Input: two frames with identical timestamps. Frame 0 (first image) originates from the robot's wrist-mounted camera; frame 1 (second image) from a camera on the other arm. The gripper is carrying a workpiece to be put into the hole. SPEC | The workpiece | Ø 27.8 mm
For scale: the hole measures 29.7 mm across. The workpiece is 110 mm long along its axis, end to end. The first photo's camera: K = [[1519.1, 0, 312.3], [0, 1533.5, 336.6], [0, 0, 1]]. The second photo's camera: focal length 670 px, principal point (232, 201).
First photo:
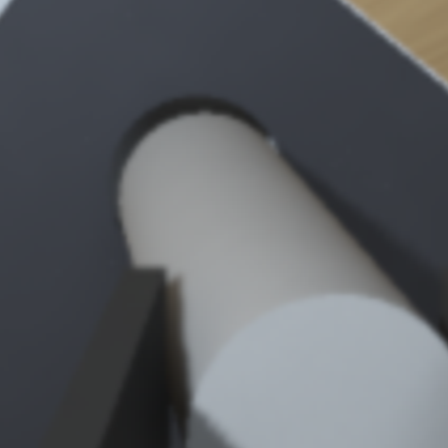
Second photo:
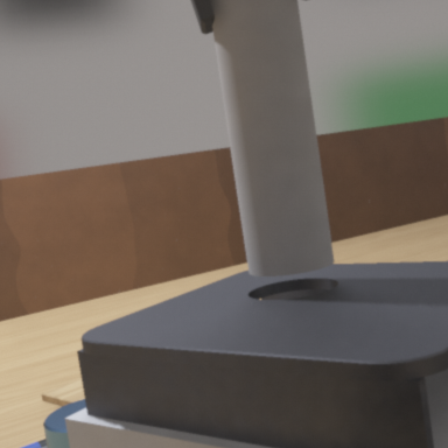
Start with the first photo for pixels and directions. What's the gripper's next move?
Shift the workpiece 1 mm up in the image. Then slide it straight in.
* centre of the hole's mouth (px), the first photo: (197, 185)
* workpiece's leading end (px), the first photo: (204, 199)
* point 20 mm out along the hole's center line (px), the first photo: (210, 210)
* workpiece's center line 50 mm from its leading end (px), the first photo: (246, 277)
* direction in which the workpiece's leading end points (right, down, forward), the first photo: [-0.18, -0.29, 0.94]
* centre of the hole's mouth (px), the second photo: (292, 288)
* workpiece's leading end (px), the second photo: (291, 266)
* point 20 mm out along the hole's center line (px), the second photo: (284, 228)
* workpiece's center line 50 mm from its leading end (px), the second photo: (269, 113)
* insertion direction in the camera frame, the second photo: [0.15, 0.99, 0.06]
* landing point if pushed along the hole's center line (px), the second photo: (294, 288)
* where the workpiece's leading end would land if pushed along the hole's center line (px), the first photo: (199, 190)
